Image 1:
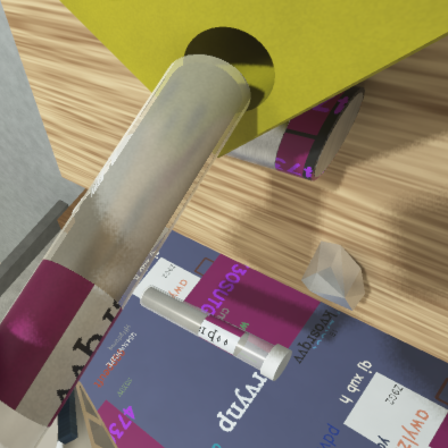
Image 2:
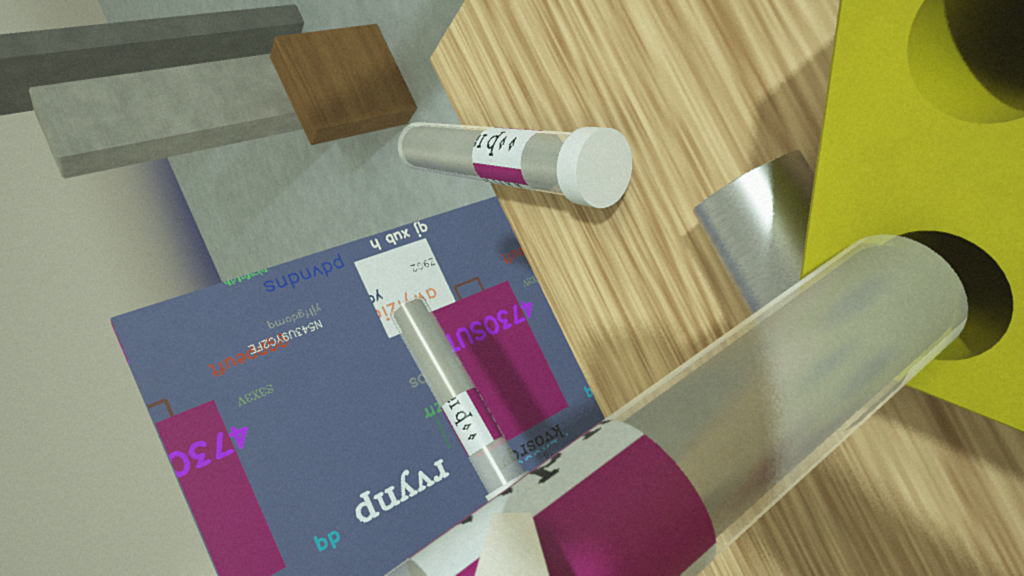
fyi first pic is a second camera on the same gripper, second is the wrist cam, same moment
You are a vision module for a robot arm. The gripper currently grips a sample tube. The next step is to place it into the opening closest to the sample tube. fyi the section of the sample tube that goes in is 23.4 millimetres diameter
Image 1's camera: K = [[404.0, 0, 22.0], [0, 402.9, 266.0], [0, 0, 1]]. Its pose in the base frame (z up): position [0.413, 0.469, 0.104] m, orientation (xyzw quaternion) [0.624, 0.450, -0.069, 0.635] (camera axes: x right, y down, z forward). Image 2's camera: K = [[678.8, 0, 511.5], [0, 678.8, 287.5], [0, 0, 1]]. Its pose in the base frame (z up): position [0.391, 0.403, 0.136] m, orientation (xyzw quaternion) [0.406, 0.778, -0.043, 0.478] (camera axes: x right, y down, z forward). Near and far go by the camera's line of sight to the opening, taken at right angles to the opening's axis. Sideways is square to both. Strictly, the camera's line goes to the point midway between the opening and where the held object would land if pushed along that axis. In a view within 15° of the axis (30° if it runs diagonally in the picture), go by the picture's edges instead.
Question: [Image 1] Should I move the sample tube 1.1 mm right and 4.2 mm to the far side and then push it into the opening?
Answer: Not yet. That move goes the wrong way. Swing the sample tube's back end 8° left and 4° to the near side, pivoting on its leading end. Move the sample tube 1.1 mm right and 4.2 mm to the near side. Then guide it straight in.
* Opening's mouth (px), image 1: (225,73)
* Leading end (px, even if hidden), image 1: (207,87)
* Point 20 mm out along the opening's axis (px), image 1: (180,123)
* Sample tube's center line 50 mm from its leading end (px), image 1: (110,238)
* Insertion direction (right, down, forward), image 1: [0.66, -0.73, 0.18]
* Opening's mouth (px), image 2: (931,296)
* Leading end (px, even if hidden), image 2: (899,291)
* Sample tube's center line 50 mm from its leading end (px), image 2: (716,438)
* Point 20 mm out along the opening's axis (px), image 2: (877,337)
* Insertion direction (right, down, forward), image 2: [0.78, -0.32, 0.54]
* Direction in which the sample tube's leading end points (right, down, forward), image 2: [0.79, -0.44, 0.43]
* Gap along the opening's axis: 2.9 mm
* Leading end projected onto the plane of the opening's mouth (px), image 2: (907,286)
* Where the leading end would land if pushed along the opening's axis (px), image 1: (213,80)

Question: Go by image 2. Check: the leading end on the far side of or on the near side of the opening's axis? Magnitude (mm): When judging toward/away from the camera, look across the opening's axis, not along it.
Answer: Far side, 2.0 mm

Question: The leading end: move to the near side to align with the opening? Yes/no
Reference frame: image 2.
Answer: Yes
